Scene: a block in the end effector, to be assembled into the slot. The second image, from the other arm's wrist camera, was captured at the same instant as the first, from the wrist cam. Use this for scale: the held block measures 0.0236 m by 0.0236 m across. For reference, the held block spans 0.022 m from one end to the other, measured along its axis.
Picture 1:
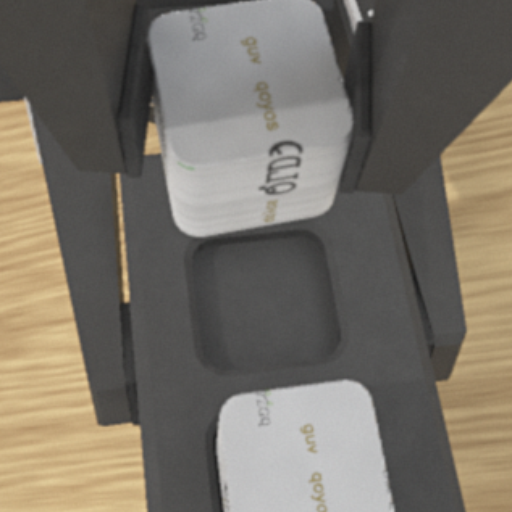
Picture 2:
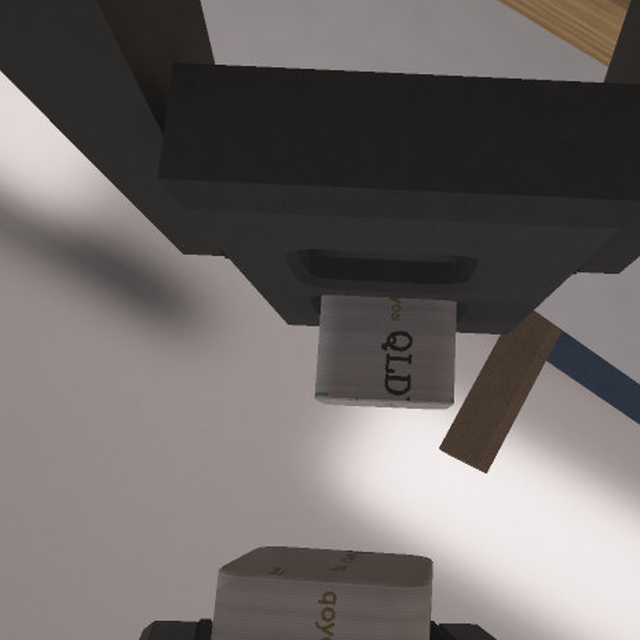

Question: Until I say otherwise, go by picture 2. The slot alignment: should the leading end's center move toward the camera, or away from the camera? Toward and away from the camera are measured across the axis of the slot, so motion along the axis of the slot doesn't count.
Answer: away
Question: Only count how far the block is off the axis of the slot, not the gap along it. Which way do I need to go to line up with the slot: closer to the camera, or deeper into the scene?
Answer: Deeper into the scene.
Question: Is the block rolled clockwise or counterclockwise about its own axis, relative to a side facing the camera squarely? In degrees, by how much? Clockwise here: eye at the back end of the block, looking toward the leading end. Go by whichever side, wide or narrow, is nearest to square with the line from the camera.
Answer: counterclockwise, 8°
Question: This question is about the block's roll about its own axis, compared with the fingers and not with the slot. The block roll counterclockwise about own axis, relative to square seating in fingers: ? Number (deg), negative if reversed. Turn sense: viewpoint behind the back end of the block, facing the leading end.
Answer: 16
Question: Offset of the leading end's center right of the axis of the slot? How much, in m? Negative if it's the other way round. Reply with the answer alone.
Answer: -0.0050
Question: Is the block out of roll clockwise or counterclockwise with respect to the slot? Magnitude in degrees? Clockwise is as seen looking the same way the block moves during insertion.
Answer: counterclockwise, 4°
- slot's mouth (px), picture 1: [265, 294]
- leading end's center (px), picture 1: [243, 155]
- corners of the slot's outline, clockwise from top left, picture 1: [189, 238], [321, 223], [346, 353], [204, 371]
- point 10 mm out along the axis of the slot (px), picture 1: [269, 274]
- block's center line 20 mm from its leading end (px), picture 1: [248, 83]
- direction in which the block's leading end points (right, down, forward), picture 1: [-0.06, 0.48, 0.88]
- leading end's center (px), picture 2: [334, 562]
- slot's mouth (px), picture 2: [388, 274]
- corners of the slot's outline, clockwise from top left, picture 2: [290, 250], [484, 259], [467, 294], [310, 286]
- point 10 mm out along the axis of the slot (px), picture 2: [384, 344]
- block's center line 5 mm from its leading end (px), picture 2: [331, 607]
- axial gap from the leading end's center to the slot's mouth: 0.0376 m
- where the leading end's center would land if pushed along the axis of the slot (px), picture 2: [353, 259]
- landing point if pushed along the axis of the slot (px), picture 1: [234, 251]
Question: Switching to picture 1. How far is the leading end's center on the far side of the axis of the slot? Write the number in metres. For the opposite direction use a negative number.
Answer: 0.0074
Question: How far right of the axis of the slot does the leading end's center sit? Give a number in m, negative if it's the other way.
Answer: -0.0069
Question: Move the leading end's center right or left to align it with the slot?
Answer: right
